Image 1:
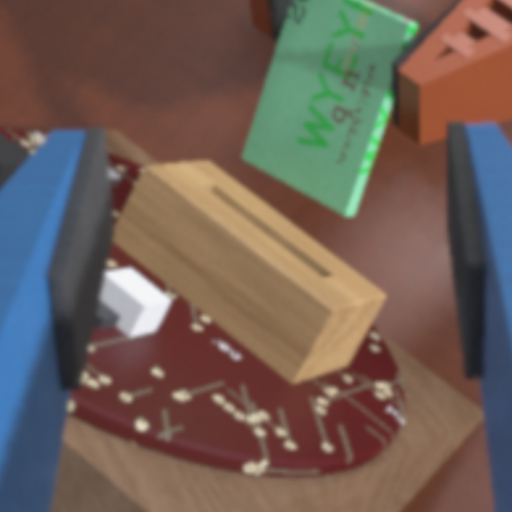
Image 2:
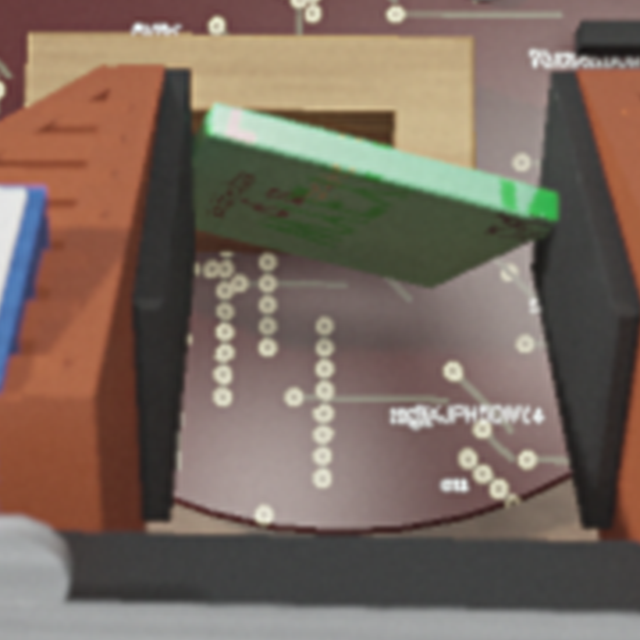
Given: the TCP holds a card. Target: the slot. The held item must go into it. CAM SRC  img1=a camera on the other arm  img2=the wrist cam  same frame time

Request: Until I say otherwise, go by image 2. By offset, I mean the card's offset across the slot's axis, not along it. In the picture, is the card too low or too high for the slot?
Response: It's too low in the picture.
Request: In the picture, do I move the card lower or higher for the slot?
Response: Move it higher in the picture.
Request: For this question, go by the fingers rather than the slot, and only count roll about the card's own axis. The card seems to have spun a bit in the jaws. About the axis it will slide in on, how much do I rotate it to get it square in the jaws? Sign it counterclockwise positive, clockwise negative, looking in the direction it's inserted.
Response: 12°
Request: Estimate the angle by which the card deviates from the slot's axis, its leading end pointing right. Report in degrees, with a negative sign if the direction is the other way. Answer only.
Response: -11
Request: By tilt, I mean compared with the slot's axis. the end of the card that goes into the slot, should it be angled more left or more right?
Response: right
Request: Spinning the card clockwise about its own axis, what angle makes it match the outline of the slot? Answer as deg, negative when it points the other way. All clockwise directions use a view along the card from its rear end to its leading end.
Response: -12
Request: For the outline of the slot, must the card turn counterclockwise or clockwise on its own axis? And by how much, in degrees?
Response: 12 degrees counterclockwise
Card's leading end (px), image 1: (296, 187)
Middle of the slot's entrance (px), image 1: (267, 230)
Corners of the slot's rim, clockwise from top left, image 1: (202, 185), (214, 184), (334, 275), (322, 277)
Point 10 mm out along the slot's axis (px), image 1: (296, 176)
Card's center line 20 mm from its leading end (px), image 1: (334, 70)
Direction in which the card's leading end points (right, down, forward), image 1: [-0.33, 0.92, 0.23]
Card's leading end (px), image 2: (294, 242)
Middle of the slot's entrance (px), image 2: (248, 128)
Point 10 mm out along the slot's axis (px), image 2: (246, 98)
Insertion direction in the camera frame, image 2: [0.03, 0.21, 0.98]
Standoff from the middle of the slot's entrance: 4.5 mm
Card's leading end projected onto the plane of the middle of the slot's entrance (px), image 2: (294, 251)
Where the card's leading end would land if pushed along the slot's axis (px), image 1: (284, 210)
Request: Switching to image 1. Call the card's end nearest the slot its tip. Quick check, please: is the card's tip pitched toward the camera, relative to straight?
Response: Yes
